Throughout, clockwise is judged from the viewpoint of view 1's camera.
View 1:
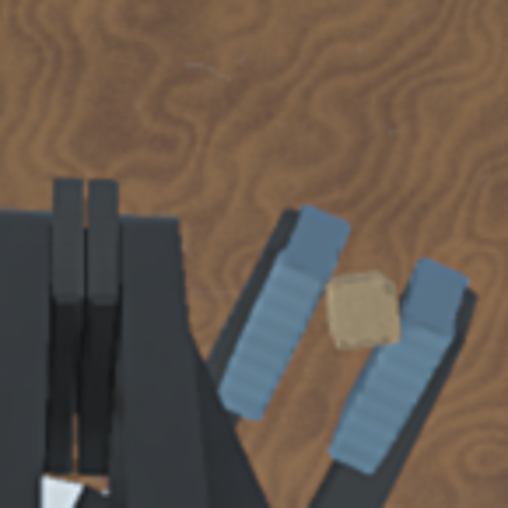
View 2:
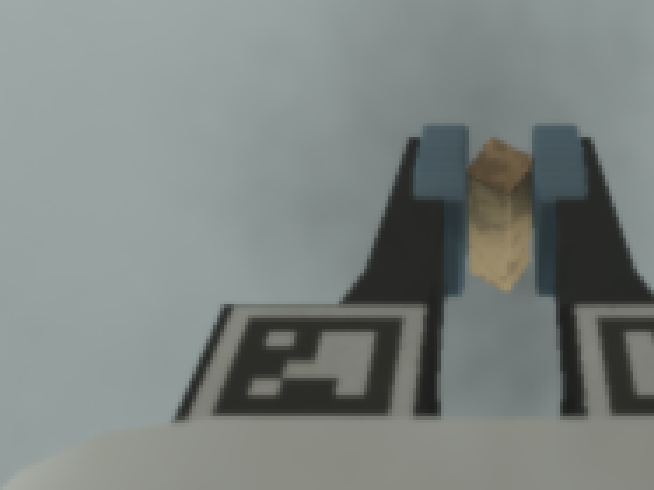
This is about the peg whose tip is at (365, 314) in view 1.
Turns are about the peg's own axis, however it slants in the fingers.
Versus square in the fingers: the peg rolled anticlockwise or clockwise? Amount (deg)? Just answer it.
Anticlockwise, 31°
